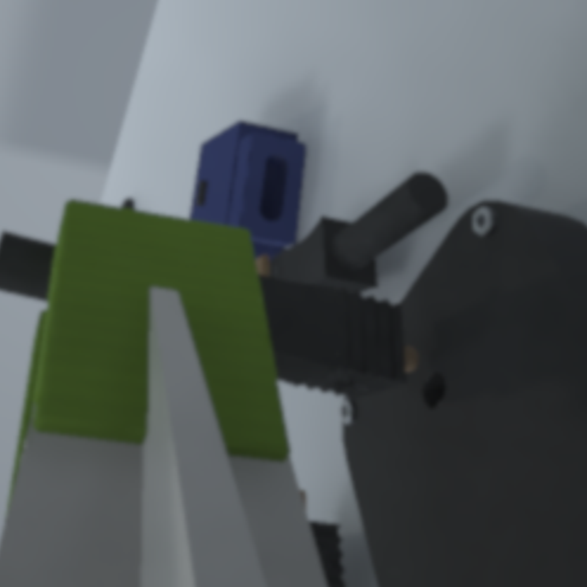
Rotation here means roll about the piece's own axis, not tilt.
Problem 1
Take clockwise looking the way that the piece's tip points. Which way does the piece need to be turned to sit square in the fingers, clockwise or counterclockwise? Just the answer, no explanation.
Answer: counterclockwise

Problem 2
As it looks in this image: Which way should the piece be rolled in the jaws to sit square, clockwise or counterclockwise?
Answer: counterclockwise

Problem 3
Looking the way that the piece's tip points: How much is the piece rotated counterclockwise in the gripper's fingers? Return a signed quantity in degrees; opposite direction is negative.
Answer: -24.1

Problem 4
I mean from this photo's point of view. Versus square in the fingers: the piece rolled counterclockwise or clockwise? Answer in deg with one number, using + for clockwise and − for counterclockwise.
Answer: 24.1
